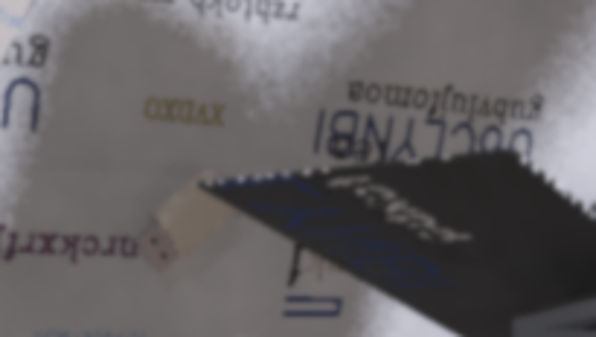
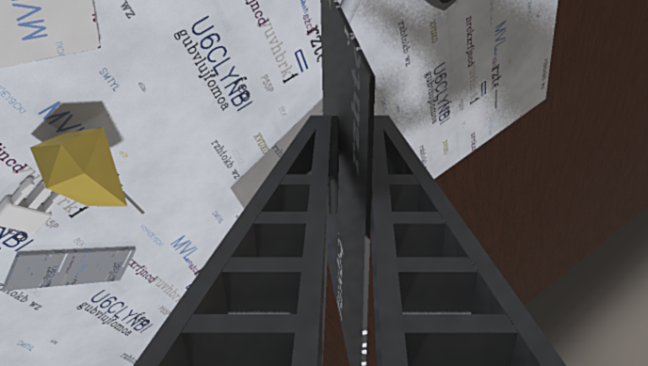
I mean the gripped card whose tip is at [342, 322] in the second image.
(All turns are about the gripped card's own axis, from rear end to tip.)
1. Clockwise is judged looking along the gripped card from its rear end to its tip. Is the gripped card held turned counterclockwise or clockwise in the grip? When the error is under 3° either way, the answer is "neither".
counterclockwise

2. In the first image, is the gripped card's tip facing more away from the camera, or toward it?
toward

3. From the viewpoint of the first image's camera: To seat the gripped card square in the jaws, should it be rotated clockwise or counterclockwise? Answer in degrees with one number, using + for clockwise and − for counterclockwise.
-10

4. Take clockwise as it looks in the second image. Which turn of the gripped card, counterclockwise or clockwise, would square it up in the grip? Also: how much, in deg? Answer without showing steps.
clockwise, 10°

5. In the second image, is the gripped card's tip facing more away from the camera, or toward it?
away
